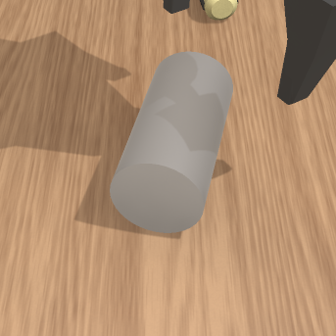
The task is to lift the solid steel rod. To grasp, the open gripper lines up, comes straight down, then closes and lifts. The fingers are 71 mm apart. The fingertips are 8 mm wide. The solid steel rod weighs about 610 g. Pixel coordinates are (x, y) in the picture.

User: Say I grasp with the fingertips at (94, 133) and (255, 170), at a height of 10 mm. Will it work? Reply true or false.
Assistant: true
